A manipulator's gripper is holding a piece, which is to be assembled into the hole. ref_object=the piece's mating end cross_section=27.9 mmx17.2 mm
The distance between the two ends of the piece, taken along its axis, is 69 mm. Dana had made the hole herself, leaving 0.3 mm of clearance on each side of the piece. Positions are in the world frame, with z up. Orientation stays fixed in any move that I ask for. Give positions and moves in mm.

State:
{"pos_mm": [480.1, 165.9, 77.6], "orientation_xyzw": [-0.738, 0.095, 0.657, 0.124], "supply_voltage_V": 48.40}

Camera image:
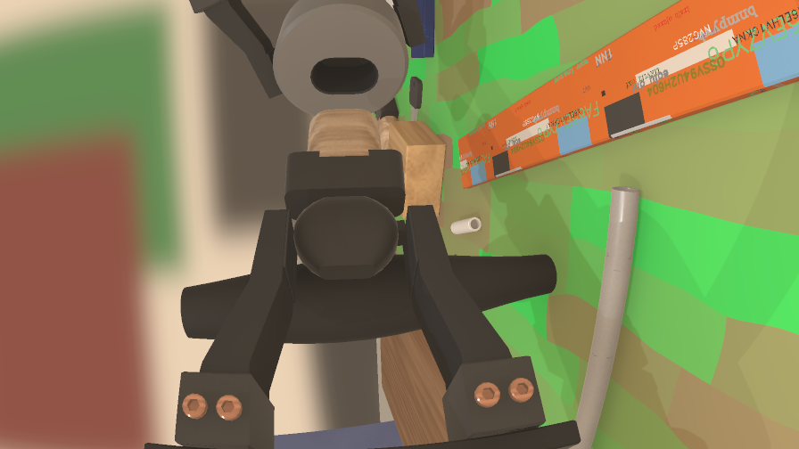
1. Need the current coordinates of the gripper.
[480.1, 165.9, 77.6]
